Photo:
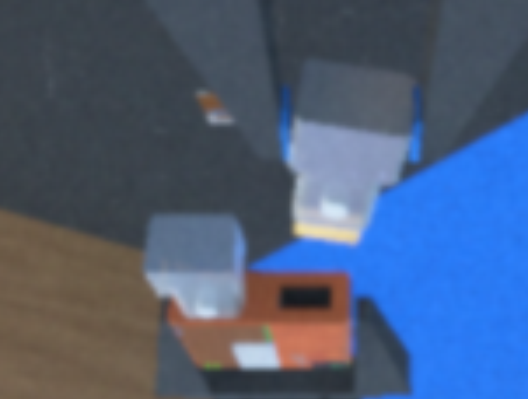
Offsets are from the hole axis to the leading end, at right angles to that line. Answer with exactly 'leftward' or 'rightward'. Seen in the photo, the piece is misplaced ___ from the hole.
rightward
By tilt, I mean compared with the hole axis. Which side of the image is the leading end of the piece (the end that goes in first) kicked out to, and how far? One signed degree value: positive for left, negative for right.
9°
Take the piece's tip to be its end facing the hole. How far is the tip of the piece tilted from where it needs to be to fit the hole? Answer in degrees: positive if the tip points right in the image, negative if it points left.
-9°
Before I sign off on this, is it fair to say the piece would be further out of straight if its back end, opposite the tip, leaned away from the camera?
Yes
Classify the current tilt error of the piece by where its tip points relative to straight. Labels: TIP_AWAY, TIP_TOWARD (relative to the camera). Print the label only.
TIP_TOWARD
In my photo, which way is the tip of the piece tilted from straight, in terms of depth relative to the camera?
Toward the camera
